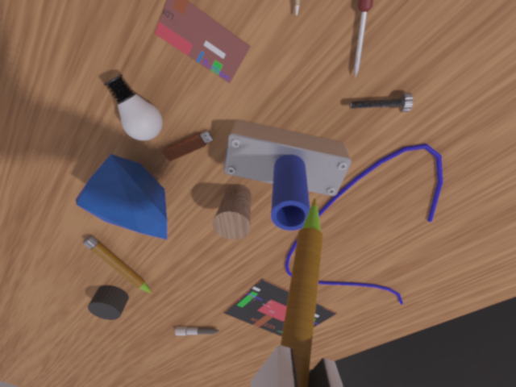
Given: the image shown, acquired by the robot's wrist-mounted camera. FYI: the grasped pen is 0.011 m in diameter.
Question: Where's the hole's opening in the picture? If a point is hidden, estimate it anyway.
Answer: (290, 216)

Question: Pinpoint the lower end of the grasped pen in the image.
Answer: (315, 198)

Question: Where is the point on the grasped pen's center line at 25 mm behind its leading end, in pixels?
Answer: (309, 244)

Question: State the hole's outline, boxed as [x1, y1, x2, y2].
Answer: [276, 205, 305, 226]

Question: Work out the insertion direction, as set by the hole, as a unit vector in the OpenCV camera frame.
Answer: [0.08, -0.60, 0.79]

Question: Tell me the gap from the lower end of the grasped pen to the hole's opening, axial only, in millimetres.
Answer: 7.3 mm

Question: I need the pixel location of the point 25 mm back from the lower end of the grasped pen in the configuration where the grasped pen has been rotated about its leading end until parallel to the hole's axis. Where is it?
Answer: (320, 235)

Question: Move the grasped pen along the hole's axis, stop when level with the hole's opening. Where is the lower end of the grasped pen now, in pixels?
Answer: (313, 189)

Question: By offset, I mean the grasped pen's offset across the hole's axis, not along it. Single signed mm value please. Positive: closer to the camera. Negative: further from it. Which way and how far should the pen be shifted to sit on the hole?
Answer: -17.0

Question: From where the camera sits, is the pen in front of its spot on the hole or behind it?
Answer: in front

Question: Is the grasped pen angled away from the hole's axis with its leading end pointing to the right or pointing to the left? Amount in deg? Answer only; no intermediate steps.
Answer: Right, 10.9°

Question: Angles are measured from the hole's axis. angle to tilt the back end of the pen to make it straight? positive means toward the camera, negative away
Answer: +15.4°

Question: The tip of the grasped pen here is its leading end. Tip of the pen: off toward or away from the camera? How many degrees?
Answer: Toward, 15.4°

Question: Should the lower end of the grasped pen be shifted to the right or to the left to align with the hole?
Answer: Left

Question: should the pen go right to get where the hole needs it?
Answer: no

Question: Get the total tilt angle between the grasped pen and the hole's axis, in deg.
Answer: 18.8°
